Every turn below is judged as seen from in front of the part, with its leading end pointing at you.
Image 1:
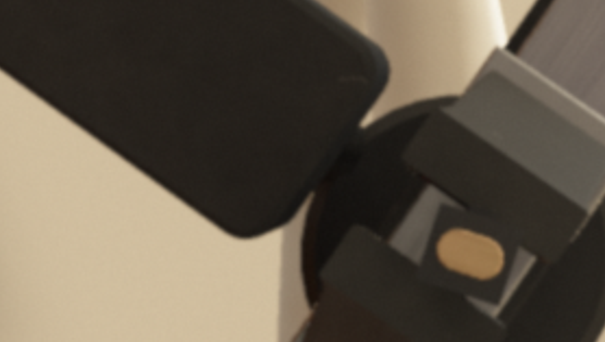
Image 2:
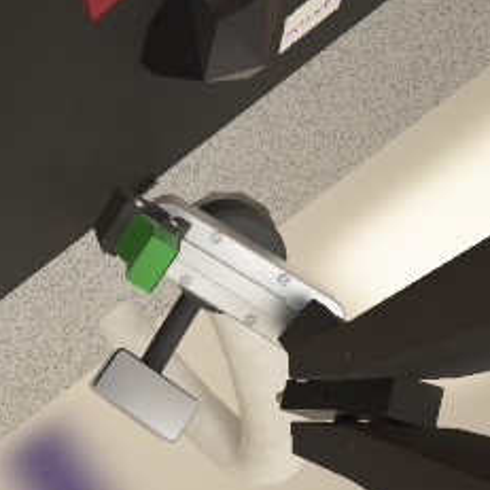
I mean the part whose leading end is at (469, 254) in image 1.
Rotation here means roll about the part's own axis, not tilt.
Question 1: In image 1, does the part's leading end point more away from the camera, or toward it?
toward

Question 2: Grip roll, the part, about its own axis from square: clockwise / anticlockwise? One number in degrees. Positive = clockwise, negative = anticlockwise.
-16

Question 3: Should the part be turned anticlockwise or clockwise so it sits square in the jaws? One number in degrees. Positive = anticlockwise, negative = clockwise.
-16
